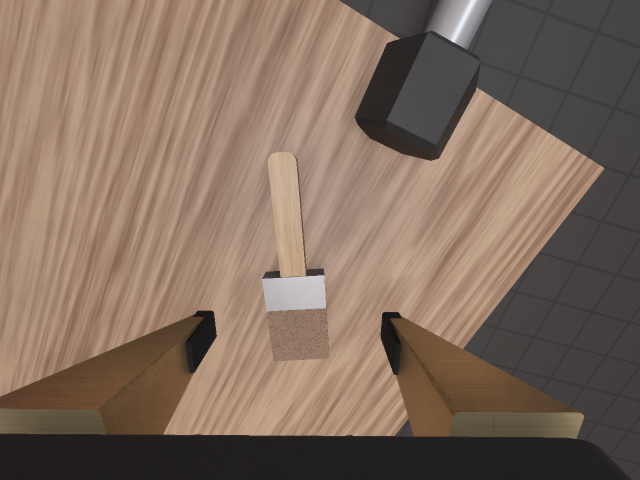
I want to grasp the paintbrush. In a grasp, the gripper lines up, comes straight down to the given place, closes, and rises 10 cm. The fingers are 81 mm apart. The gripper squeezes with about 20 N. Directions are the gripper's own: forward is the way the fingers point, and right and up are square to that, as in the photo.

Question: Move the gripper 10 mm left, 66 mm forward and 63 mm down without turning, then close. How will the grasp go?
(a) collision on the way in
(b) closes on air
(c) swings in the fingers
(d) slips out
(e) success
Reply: e

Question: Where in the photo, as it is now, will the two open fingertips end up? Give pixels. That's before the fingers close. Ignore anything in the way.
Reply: (243, 343) and (344, 344)

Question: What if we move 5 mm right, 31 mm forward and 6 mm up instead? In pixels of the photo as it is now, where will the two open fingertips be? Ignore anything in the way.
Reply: (242, 285) and (377, 286)

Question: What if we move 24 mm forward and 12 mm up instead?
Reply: (230, 280) and (373, 281)

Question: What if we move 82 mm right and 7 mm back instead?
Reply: (385, 333) and (559, 335)
